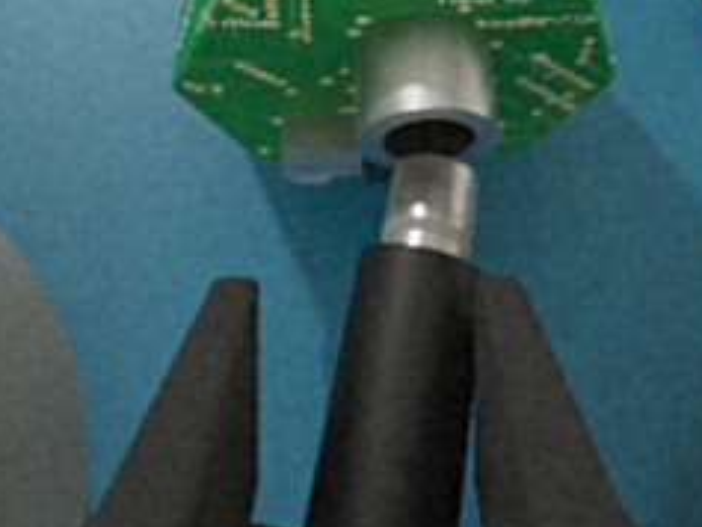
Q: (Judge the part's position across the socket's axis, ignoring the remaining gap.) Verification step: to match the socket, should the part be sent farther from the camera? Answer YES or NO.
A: NO
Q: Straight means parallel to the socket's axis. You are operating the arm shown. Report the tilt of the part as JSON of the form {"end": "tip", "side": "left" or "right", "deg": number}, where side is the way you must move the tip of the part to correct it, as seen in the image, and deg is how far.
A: {"end": "tip", "side": "left", "deg": 13}
